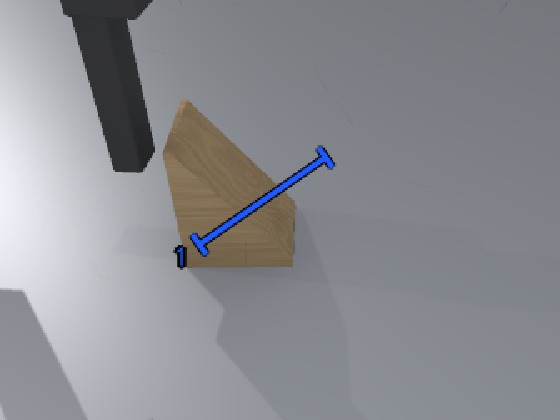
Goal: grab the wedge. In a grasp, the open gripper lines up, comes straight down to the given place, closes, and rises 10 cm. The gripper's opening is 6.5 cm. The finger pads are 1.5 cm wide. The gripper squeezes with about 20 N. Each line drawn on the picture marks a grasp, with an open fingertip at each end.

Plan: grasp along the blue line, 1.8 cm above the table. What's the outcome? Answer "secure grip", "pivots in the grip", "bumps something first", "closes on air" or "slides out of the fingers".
slides out of the fingers
